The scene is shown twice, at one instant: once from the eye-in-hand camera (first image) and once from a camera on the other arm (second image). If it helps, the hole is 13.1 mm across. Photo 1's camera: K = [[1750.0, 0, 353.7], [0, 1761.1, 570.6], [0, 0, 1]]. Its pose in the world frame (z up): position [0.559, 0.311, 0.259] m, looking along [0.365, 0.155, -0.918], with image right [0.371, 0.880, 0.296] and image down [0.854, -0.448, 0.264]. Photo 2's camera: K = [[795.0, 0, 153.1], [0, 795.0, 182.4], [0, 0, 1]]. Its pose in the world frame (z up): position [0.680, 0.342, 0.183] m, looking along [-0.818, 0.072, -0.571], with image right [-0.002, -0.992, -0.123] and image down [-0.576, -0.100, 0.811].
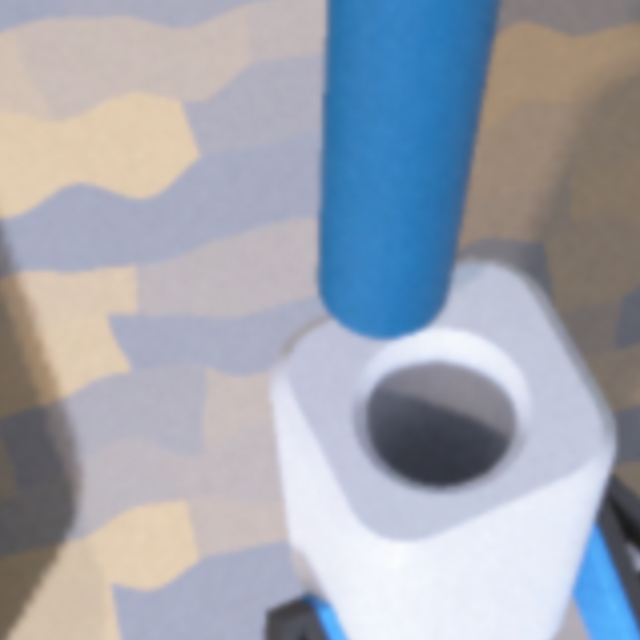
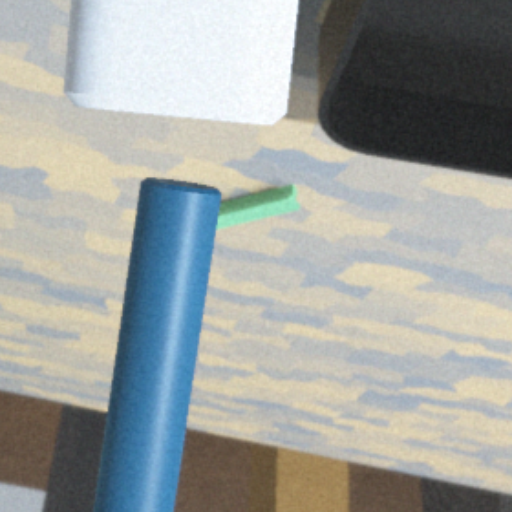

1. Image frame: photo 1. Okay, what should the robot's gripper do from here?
Tilt the held pin's back end 3° left, pivoting on its tip. Move the held pin 5.3 mm right and 7.0 mm toward the camera. Then push it straight in.
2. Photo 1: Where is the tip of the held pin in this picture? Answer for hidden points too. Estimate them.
(383, 283)
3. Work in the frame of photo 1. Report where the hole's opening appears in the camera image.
(441, 411)
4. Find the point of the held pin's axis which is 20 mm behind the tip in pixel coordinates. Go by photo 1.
(398, 140)
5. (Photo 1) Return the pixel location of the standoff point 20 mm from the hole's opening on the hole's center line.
(451, 295)
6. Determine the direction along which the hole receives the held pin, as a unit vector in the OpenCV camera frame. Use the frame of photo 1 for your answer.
[0.01, 0.35, 0.94]
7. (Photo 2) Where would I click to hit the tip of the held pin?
(181, 183)
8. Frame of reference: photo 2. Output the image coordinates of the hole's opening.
(177, 115)
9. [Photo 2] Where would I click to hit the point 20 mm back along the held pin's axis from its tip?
(160, 327)
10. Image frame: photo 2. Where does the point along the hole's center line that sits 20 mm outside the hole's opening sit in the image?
(162, 275)
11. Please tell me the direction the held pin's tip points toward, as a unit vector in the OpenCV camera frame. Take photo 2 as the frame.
[0.14, -0.99, -0.08]
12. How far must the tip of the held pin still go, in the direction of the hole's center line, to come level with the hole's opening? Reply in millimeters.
9.0 mm
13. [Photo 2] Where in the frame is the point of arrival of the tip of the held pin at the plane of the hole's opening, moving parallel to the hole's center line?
(188, 116)
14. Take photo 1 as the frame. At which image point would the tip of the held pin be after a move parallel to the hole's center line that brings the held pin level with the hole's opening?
(383, 335)
